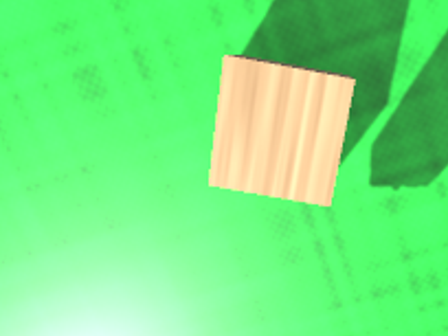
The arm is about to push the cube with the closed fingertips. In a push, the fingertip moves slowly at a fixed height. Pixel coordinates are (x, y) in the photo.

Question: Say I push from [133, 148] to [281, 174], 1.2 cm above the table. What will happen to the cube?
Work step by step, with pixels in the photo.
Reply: In the photo, it goes mostly right.
The center of mass is at [283, 126].
The push's line passes below the center of mass.
Pushing right, below the center of mass, turns it counterclockwise.
Answer: It slides, and turns counterclockwise by about 50° (seen from above).
